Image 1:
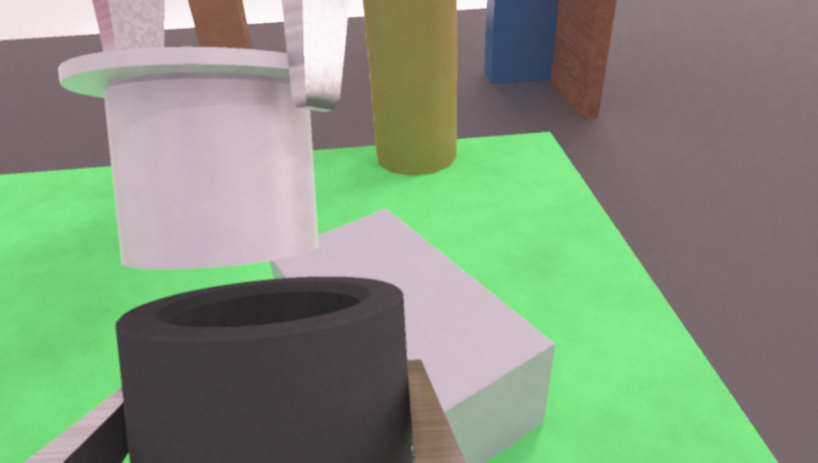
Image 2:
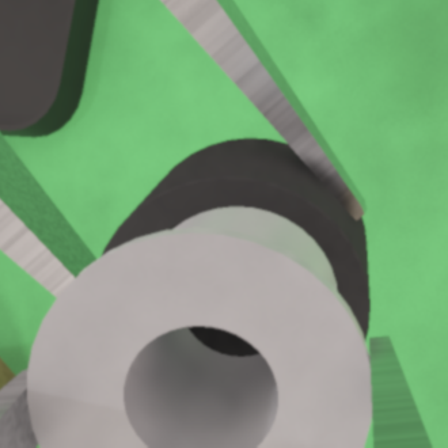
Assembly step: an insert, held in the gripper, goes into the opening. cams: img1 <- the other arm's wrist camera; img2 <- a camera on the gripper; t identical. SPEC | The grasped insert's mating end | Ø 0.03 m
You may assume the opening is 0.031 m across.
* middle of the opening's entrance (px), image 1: (267, 300)
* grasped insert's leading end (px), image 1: (224, 252)
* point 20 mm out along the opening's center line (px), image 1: (258, 181)
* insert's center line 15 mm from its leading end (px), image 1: (217, 159)
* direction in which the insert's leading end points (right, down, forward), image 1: [0.04, 0.99, 0.11]
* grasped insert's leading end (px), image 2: (239, 301)
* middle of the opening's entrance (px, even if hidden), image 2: (231, 311)
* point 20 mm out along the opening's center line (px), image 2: (210, 372)
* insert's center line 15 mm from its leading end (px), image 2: (221, 346)
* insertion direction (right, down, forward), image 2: [-0.05, -0.19, 0.98]
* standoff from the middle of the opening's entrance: 8.8 mm
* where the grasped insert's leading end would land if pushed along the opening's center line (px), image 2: (247, 279)
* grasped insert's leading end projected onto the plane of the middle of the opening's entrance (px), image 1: (229, 305)
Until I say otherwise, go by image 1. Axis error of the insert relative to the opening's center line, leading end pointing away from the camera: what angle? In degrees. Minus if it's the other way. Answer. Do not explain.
1
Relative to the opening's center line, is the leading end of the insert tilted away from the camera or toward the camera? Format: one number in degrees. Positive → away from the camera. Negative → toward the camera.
1
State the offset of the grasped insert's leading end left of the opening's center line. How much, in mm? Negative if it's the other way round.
6.1
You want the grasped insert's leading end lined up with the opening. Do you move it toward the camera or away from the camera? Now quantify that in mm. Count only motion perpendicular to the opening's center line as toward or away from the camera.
0.9 mm away
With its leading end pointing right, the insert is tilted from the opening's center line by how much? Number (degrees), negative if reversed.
0
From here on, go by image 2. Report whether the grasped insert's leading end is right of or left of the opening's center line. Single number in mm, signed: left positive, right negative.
-0.7
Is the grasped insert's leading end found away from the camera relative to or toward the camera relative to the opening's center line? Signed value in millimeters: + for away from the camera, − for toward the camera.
-6.1
